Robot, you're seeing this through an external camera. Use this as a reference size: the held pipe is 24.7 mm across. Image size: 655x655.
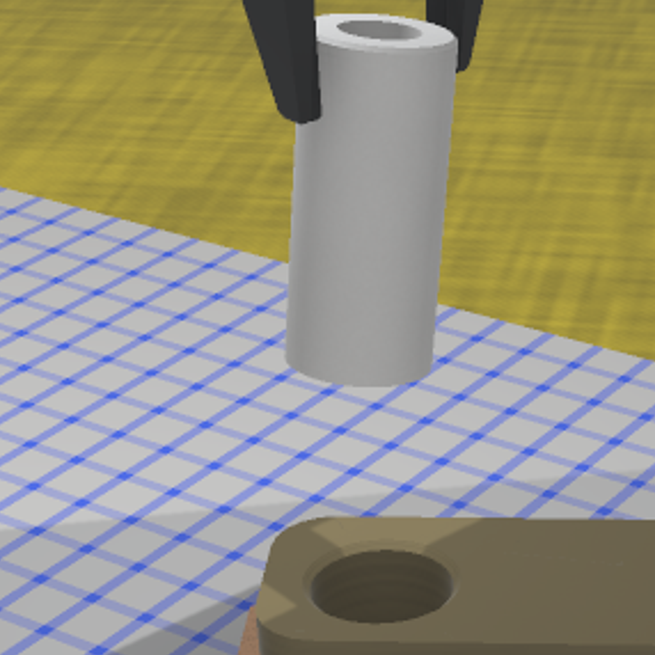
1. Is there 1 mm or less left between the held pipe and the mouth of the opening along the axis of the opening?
no
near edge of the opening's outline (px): [383, 619]
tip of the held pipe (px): [358, 360]
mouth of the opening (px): [381, 580]
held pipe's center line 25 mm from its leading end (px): [367, 214]

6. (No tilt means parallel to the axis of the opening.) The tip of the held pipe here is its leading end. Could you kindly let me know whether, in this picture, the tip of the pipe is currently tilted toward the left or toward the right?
The tip is tilted toward the left.

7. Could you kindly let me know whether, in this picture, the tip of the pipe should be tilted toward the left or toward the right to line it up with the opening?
The tip should be tilted toward the right.
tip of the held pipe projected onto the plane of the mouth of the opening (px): [370, 570]

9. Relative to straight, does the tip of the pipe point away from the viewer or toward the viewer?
toward

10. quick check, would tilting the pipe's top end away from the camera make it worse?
yes
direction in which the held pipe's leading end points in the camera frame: [-0.10, 0.88, 0.47]

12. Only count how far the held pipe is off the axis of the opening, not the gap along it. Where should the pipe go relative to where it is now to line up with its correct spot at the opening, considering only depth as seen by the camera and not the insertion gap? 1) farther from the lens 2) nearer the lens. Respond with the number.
2

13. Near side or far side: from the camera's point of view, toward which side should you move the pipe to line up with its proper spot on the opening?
Near side

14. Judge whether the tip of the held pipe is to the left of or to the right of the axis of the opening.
left
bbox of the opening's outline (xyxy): [309, 543, 453, 619]
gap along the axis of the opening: 41.2 mm
